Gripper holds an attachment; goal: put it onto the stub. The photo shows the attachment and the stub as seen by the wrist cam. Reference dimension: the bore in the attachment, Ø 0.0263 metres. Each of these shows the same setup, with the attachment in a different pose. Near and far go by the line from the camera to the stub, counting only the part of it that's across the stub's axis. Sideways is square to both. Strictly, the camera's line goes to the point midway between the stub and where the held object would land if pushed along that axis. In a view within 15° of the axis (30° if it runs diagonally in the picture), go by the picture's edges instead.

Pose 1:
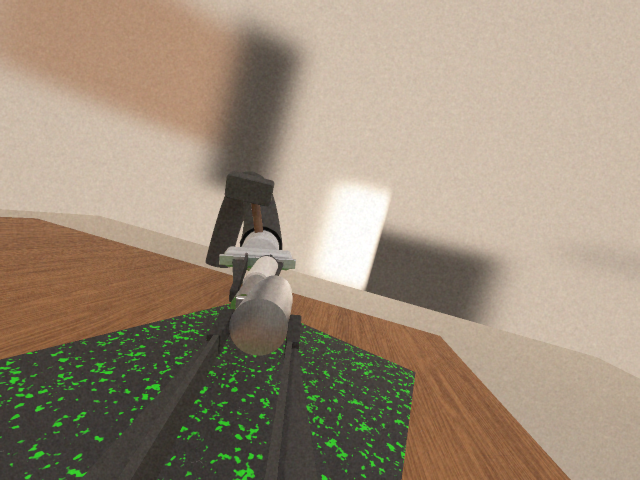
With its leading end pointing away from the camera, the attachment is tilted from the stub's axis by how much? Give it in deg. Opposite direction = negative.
7
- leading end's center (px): (274, 292)
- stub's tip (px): (244, 306)

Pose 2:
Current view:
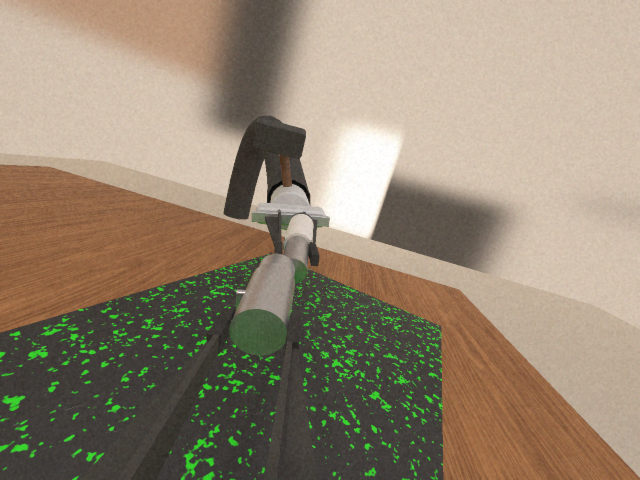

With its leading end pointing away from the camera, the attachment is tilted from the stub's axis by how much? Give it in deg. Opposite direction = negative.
0

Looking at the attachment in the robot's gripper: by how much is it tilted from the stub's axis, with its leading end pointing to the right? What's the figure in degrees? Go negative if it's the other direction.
0
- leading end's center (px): (277, 269)
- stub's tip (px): (292, 271)

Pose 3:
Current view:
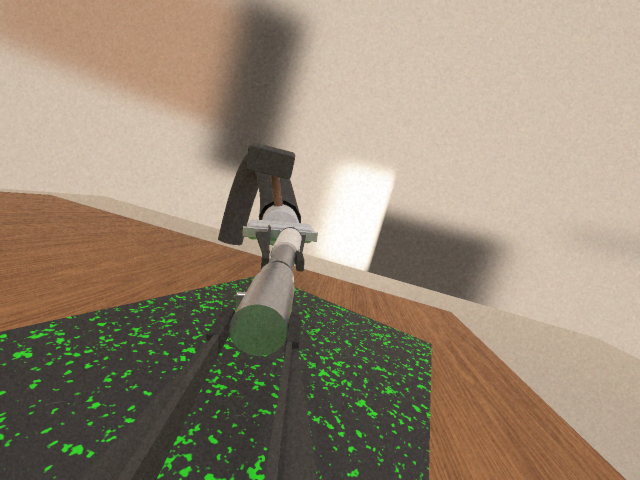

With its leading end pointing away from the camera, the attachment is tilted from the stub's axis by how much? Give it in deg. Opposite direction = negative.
0

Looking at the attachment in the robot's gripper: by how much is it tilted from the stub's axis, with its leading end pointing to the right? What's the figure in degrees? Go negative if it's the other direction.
0
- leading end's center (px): (276, 278)
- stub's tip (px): (278, 273)

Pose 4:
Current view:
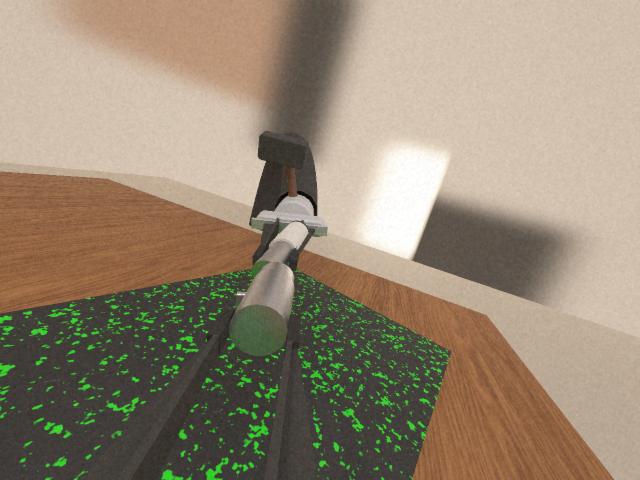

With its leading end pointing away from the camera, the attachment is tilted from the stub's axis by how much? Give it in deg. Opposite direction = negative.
8

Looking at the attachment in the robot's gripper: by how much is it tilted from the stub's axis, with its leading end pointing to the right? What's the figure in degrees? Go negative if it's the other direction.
-6
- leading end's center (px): (276, 278)
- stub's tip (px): (264, 273)

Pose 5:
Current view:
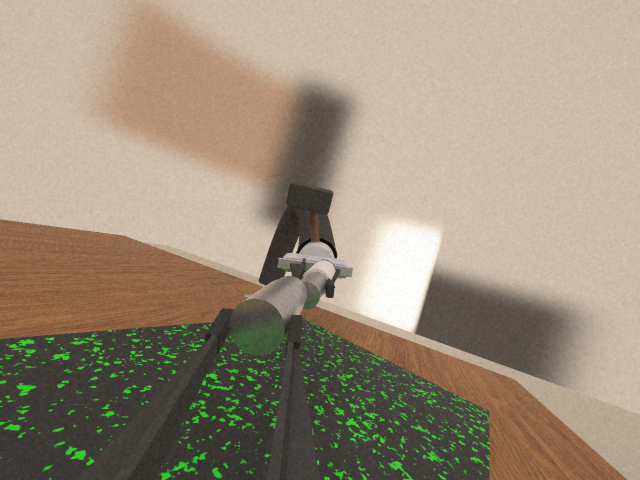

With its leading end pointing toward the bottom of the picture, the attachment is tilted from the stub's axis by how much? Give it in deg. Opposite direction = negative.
0

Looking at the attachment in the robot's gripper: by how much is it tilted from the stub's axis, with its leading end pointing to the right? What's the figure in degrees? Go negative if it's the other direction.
0
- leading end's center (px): (290, 293)
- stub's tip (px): (305, 295)
